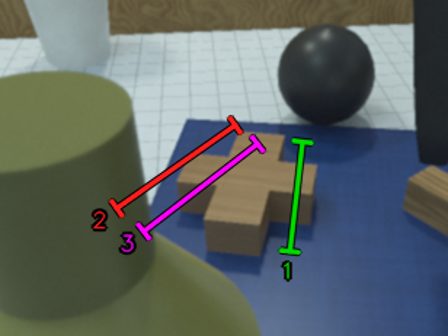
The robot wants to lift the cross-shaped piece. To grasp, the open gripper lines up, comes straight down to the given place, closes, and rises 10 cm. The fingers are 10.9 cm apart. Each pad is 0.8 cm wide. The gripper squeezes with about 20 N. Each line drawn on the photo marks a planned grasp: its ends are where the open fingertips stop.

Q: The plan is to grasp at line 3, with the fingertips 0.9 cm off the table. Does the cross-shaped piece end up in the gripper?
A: Yes.
